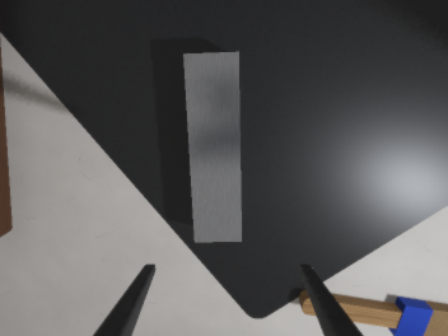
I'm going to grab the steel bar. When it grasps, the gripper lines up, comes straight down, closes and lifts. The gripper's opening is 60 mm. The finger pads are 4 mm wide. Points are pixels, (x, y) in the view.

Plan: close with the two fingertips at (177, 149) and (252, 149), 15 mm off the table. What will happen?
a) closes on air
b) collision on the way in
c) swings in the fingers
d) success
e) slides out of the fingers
d
